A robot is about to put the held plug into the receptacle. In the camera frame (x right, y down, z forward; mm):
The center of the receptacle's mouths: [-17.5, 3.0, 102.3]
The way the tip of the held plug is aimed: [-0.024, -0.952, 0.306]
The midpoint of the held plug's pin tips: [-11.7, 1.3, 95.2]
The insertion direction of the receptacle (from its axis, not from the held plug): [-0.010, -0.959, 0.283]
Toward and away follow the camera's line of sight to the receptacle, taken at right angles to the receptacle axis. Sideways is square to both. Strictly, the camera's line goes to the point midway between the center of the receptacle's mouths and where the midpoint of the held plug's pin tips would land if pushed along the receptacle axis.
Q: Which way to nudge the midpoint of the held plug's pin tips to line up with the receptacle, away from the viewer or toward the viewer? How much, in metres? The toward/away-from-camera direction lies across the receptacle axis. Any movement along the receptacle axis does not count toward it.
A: away, 0.0080 m

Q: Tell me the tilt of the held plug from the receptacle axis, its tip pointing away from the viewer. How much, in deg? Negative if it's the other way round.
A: 1

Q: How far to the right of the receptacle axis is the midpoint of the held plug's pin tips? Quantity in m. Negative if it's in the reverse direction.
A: 0.0047

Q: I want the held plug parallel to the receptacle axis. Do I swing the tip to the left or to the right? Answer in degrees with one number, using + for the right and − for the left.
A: 1
